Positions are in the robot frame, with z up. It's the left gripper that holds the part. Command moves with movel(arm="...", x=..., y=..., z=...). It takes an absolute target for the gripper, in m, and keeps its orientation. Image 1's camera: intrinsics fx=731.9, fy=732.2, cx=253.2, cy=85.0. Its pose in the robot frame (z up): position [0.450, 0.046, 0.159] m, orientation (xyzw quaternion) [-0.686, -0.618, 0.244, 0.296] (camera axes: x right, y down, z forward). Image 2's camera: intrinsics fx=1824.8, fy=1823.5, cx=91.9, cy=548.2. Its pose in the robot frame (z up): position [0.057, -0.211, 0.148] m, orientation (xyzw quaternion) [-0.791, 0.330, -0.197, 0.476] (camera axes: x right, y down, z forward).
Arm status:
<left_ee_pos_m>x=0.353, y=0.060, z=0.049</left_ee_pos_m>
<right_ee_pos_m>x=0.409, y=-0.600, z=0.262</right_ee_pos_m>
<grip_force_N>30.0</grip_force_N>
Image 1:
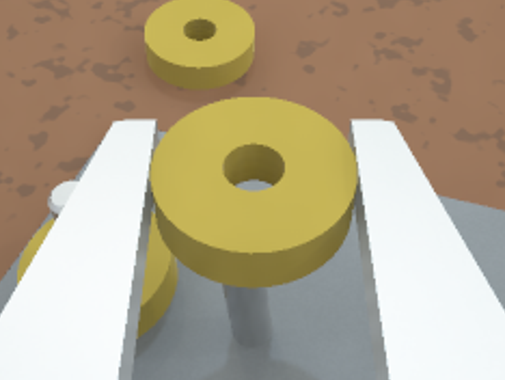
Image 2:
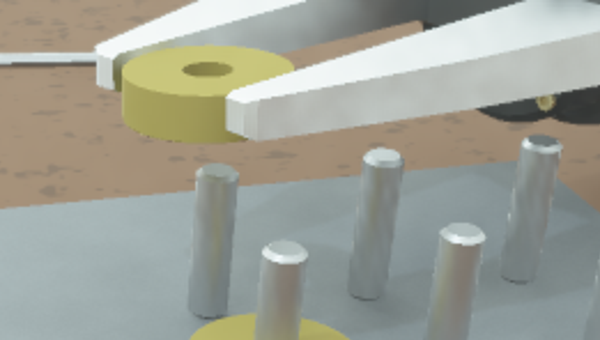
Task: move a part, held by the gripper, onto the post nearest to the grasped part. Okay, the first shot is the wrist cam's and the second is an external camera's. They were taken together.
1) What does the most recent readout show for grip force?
30.0 N
